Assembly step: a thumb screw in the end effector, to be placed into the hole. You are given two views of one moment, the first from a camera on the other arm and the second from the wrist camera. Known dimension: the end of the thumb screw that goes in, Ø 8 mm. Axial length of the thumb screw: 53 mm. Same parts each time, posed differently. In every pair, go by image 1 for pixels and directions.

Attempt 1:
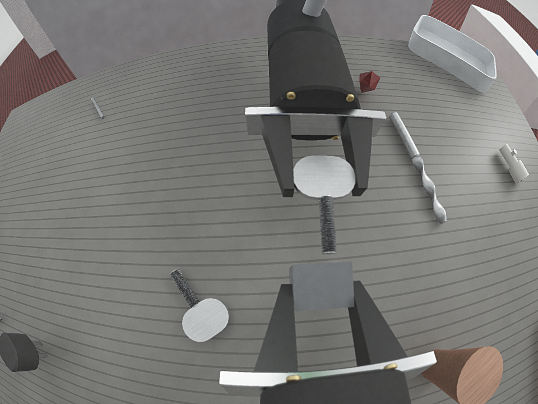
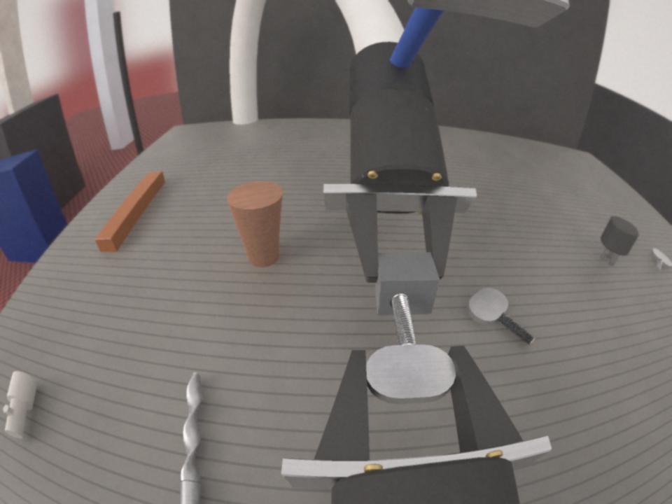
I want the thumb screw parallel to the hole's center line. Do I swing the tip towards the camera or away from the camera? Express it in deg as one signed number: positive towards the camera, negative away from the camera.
0
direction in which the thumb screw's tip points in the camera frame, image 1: [0.00, 0.95, -0.31]

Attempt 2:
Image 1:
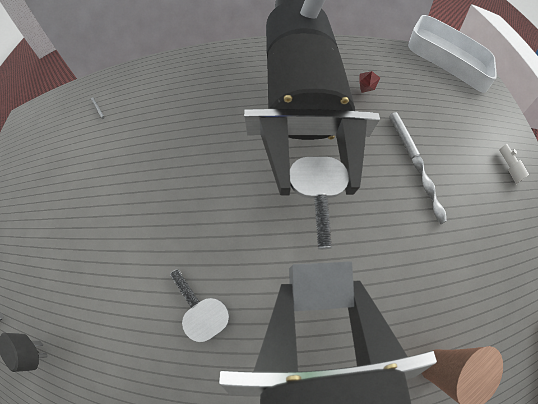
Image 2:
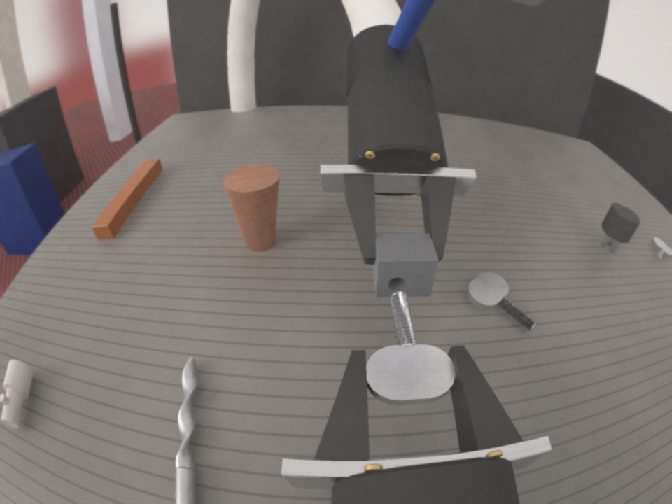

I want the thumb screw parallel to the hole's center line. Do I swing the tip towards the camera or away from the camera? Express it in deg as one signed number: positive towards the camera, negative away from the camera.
0
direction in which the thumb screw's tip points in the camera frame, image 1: [0.02, 0.94, -0.33]

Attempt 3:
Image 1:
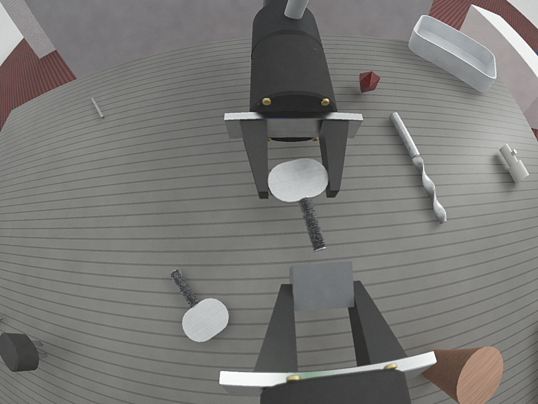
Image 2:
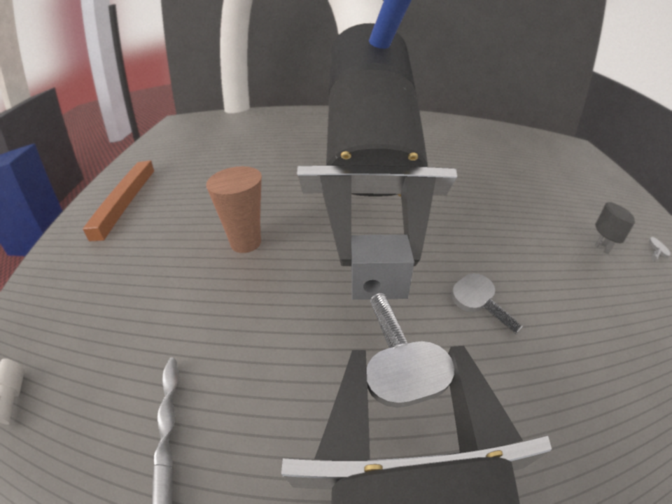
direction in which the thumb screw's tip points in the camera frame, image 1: [0.26, 0.91, -0.32]
